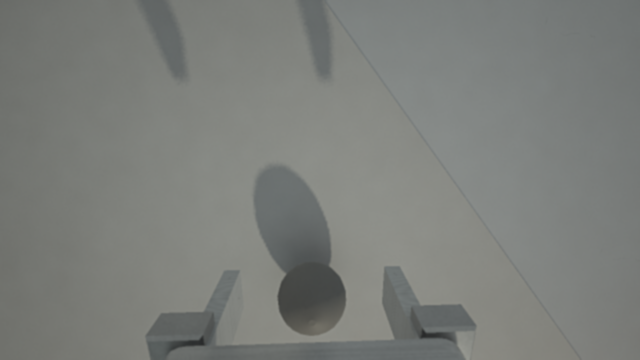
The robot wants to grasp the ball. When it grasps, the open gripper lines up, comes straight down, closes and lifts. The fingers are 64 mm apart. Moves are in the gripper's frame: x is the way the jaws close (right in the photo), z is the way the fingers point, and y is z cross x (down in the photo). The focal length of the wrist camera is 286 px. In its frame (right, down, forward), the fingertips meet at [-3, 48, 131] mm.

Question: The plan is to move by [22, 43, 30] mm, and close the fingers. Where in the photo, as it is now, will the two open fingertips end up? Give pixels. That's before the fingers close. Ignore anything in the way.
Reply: [297, 316] and [403, 313]

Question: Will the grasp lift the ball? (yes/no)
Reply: no

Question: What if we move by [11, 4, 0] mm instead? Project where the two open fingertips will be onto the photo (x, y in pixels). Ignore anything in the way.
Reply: [267, 294] and [405, 291]

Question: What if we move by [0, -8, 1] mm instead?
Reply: [241, 271] and [382, 267]

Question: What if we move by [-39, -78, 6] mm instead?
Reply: [131, 111] and [293, 110]

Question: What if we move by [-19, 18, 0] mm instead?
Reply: [206, 320] and [341, 316]

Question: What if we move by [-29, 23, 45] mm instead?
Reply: [214, 274] and [316, 272]

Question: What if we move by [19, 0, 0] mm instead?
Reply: [284, 286] and [422, 282]

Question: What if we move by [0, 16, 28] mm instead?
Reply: [256, 281] and [369, 278]
